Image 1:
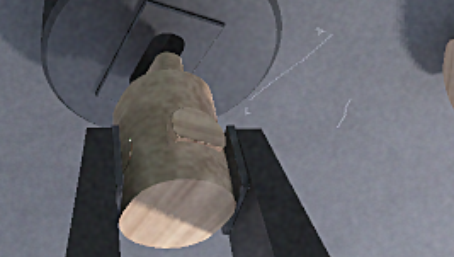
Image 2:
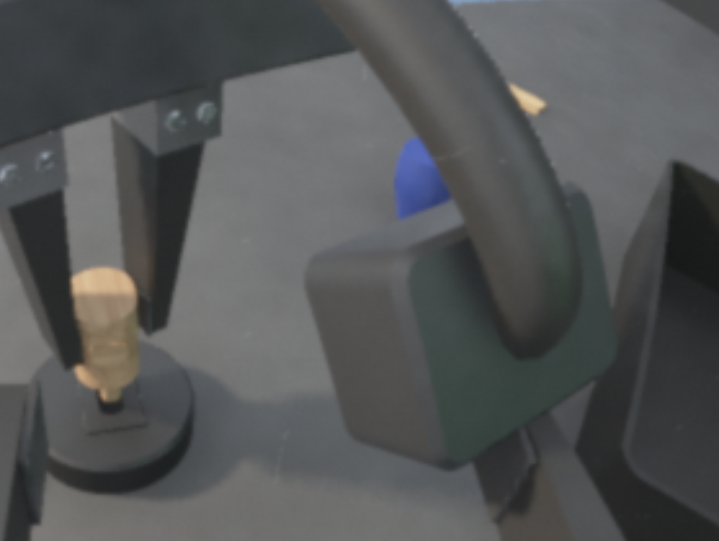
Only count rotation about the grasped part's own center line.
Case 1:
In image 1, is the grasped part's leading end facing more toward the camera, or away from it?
Away
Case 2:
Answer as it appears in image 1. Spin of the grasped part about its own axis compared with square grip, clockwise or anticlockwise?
Clockwise
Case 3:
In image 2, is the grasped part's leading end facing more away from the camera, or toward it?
Away
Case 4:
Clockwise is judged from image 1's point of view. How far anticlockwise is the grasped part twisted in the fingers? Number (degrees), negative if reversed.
-19.1
